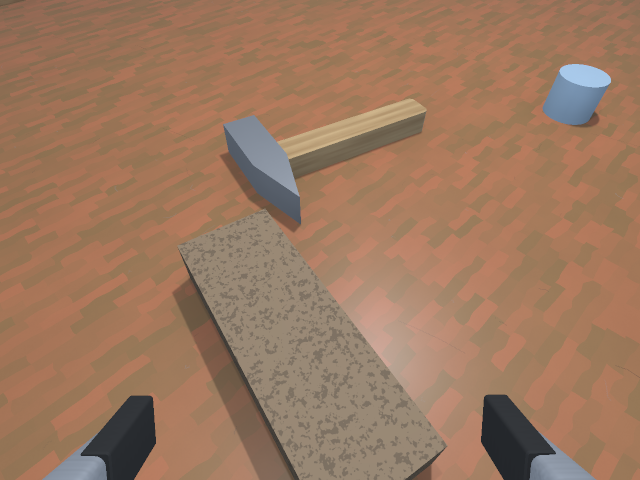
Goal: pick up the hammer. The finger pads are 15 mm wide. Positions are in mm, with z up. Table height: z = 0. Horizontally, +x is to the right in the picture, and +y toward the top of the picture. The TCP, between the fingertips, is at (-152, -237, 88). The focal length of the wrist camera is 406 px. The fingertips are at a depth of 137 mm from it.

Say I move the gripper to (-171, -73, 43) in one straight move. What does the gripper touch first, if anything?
Nothing

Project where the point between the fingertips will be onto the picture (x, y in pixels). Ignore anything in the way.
(291, 189)

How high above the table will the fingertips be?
43 mm
